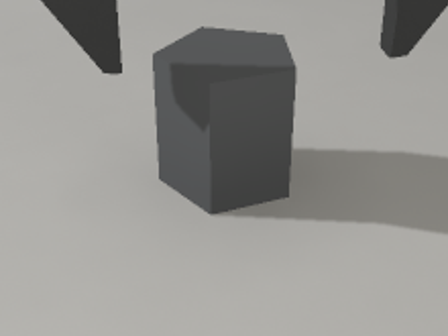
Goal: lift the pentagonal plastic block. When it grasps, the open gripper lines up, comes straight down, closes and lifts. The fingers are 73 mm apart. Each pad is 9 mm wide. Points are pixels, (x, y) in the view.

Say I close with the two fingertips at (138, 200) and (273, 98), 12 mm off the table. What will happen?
It's held firmly, and lifts cleanly.
